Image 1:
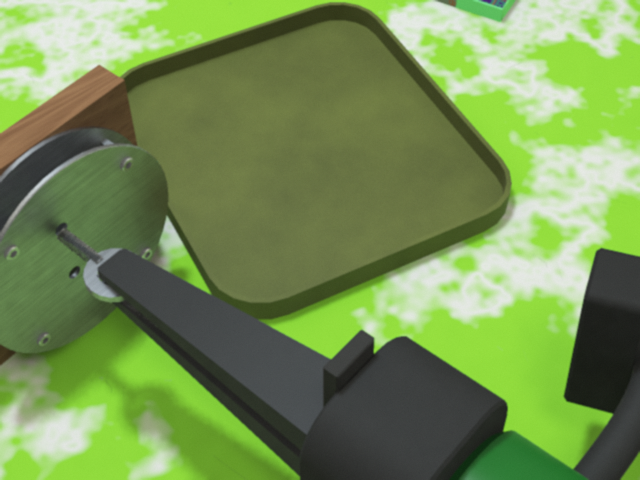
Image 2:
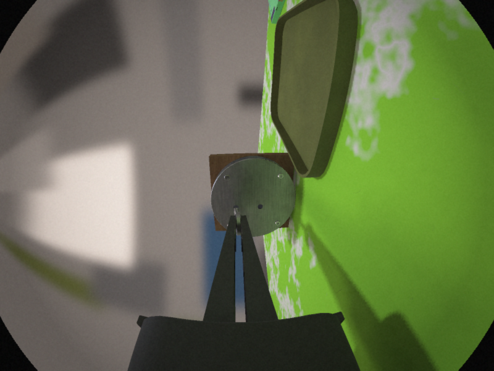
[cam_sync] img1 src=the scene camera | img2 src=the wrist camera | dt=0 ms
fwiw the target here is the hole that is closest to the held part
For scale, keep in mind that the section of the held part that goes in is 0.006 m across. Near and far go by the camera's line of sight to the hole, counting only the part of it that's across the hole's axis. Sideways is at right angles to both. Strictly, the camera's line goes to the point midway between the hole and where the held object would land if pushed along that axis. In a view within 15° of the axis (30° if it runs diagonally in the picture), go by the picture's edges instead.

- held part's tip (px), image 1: (62,234)
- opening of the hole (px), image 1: (61,229)
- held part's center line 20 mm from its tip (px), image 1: (96,261)
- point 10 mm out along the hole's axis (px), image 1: (78,241)
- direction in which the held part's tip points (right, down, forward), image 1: [-0.77, -0.53, 0.36]
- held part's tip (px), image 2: (236,209)
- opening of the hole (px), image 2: (236,207)
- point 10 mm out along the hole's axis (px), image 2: (236,211)
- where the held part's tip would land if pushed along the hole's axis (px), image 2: (236,208)
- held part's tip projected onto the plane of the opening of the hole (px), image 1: (58,231)
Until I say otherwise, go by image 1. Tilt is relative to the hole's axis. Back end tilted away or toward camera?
away
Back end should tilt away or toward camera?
toward
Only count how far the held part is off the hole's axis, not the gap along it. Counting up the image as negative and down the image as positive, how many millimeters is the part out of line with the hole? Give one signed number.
+1 mm
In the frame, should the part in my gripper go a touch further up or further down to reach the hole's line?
up
